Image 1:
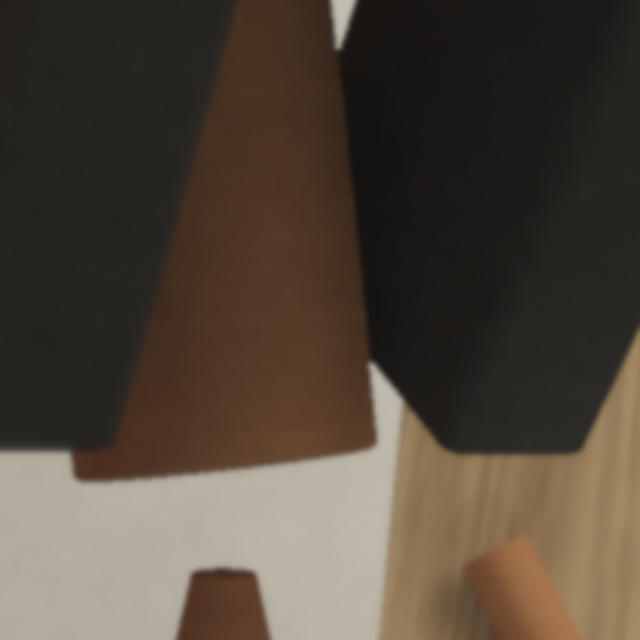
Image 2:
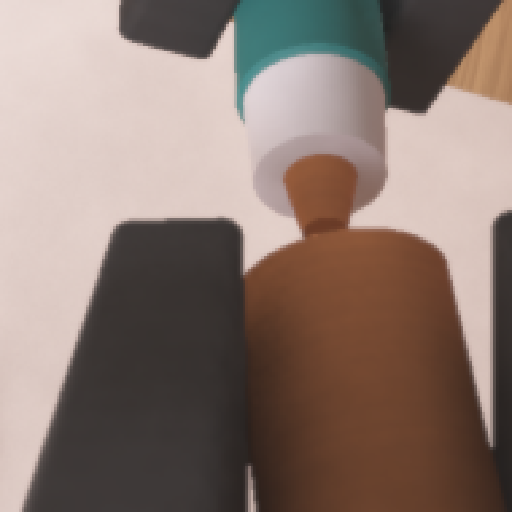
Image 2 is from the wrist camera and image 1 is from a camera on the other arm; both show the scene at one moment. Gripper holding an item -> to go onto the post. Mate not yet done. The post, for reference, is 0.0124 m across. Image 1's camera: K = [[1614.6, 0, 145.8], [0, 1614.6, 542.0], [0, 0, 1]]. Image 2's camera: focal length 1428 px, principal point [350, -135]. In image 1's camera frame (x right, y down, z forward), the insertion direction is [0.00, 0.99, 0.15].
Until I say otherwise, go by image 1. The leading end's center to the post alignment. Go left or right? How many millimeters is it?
0 mm
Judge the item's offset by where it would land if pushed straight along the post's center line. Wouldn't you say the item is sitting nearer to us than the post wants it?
Yes
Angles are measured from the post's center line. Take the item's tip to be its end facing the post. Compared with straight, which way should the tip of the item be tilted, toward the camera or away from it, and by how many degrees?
Away from the camera, 3°
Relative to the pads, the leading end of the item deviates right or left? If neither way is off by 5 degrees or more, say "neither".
right
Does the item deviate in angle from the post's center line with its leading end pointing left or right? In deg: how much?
right, 7 degrees
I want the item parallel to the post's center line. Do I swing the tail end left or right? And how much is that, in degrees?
right, 7 degrees
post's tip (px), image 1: [223, 572]
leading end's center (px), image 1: [225, 464]
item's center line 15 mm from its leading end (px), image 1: [194, 186]
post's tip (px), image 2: [325, 232]
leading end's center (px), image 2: [340, 285]
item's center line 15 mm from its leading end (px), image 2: [374, 483]
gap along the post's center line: 6 mm
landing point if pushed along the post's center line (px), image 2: [334, 219]
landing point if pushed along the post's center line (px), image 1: [224, 578]
